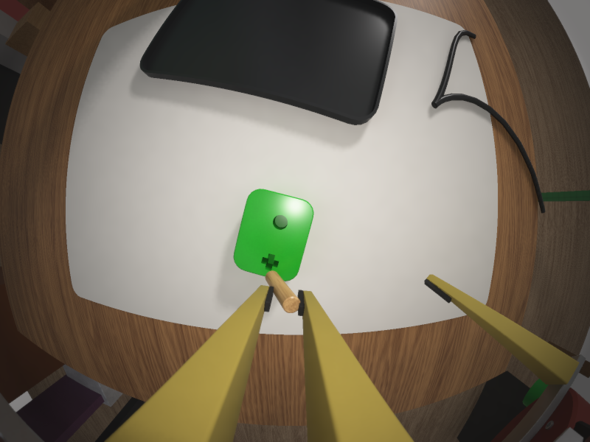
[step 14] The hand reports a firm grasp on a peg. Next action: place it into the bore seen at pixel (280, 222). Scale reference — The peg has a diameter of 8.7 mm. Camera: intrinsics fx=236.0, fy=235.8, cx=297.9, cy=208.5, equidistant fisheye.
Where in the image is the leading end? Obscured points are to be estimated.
(271, 276)
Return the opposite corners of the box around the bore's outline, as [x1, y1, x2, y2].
[272, 215, 287, 229]
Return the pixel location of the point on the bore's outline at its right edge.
(287, 222)
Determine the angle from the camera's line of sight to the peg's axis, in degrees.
22°
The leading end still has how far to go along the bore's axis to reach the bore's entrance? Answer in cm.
Unclear from nearly end-on: about 0.00 to 1.10 cm. A side view would help.
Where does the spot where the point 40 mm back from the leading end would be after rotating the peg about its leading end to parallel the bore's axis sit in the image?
(264, 301)
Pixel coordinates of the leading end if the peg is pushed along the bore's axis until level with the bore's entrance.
(272, 275)
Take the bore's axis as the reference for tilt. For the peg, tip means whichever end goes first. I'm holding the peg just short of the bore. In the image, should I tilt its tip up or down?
Down
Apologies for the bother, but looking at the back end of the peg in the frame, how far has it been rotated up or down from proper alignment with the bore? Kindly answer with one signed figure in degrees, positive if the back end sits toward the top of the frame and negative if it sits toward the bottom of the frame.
-2°
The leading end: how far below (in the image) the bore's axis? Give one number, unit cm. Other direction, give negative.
3.44
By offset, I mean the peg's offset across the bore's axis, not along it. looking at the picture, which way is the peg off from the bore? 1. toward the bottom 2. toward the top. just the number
1
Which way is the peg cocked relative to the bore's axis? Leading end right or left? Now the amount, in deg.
Left, 17°
